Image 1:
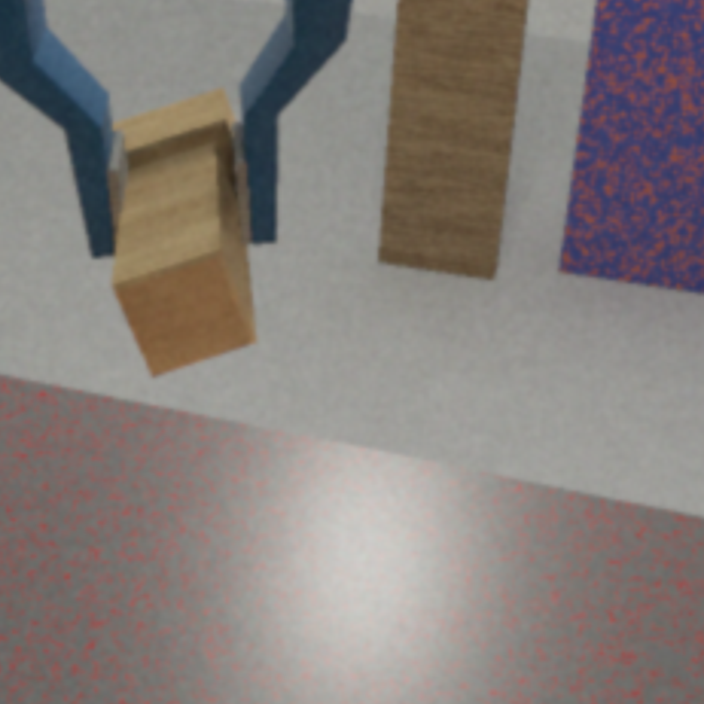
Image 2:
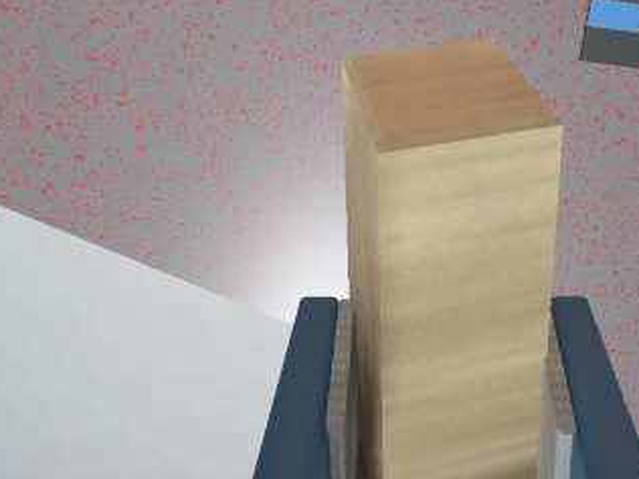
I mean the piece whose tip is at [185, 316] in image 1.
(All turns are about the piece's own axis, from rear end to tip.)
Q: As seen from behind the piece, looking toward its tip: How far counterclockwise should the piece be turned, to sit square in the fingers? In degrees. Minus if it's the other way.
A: 15
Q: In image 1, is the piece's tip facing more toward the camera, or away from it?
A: Toward
